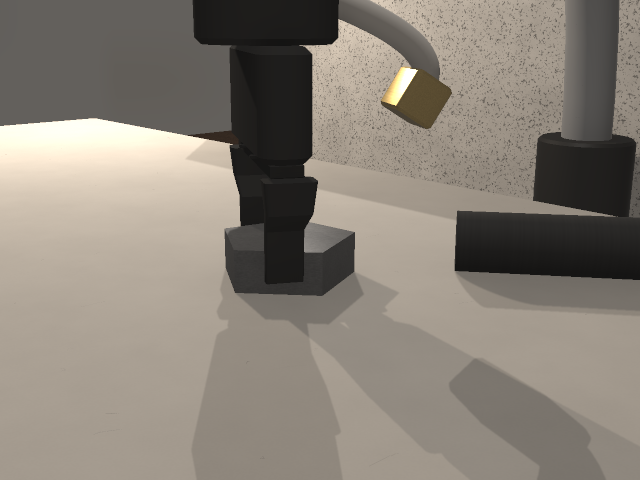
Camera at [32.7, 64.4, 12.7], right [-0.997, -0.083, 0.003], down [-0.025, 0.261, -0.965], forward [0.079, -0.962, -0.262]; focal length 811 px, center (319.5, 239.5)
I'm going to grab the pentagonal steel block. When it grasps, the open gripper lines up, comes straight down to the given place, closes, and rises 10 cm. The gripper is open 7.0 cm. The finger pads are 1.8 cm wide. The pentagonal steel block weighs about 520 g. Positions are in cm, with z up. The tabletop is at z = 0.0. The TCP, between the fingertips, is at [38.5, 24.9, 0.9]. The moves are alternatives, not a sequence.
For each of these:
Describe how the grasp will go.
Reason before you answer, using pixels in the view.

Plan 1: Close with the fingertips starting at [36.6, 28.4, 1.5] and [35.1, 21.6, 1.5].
Open fingertips: [298, 269] and [341, 233]
Their height above the table: 1.5 cm
Way in: clear.
The fingers overlap it by 0.7 cm from their tips.
Width at the pads: 5.4 cm
Once gripped, the pads press on it about 20° from head-on.
Weight: about 520 g
Center of mass: [286, 256], 1.8 cm horizontally from the middle of where it's gripped
The pads can hold that.
Answer: It's held firmly, and lifts cleanly.

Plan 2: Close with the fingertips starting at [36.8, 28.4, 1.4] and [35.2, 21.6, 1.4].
Open fingertips: [295, 270] and [338, 234]
Their height above the table: 1.4 cm
Way in: clear.
The fingers overlap it by 0.7 cm from their tips.
Width at the pads: 5.5 cm
Once gripped, the pads press on it about 20° from head-on.
Weight: about 520 g
Center of mass: [286, 256], 1.6 cm horizontally from the middle of where it's gripped
The pads can hold that.
Answer: It's held firmly, and lifts cleanly.

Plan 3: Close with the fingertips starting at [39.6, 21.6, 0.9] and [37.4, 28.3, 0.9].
Open fingertips: [258, 241] and [282, 279]
Their height above the table: 0.9 cm
Way in: clear.
The fingers overlap it by 1.2 cm from their tips.
Width at the pads: 6.0 cm
Once gripped, the pads press on it about 20° from head-on.
Weight: about 520 g
Center of mass: [286, 256], 0.8 cm horizontally from the middle of where it's gripped
The pads can hold that.
Answer: It's held firmly, and lifts cleanly.
